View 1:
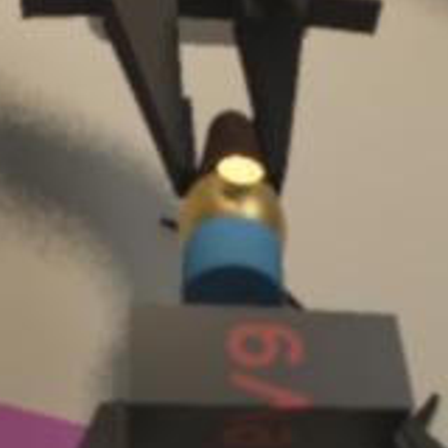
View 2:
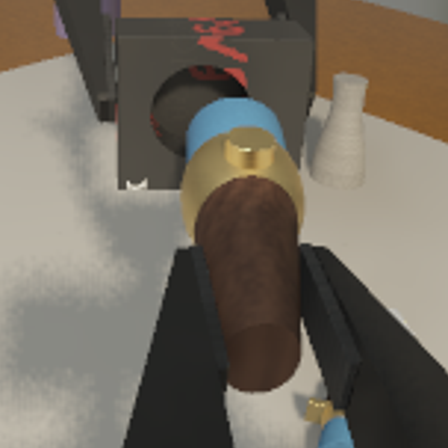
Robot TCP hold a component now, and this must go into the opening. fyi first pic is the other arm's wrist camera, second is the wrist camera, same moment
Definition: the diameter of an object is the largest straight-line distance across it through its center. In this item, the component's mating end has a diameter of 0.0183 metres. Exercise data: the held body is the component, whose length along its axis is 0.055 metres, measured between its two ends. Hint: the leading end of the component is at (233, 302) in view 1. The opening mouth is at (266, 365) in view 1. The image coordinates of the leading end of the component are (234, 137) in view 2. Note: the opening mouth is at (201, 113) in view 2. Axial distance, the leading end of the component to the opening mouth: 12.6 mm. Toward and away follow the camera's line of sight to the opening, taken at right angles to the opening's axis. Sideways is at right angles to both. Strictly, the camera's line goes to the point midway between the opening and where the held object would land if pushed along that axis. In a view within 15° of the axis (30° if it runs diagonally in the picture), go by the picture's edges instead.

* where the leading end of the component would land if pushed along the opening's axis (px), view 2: (223, 112)
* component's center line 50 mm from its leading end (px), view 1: (230, 146)

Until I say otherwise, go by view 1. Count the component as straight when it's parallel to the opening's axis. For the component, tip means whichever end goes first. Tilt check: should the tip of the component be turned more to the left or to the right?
right

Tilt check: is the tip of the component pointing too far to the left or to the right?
left
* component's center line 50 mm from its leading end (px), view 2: (257, 332)
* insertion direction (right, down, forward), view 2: [-0.02, -0.55, 0.83]
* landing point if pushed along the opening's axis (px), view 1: (238, 364)
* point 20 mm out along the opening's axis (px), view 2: (215, 155)

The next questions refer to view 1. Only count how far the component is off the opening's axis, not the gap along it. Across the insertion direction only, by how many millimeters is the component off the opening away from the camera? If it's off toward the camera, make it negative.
-1.2 mm

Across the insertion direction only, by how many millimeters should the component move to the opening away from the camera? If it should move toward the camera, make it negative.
+1.2 mm
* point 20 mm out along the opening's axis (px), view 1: (255, 270)

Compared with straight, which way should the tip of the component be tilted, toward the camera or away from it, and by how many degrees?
Away from the camera, 9°

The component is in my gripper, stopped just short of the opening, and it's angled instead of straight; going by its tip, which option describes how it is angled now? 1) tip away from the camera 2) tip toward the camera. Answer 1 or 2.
2

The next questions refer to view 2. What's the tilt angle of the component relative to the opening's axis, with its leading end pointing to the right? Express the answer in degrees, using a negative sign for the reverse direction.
+8

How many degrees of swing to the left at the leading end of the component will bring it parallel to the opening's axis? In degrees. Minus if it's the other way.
+8
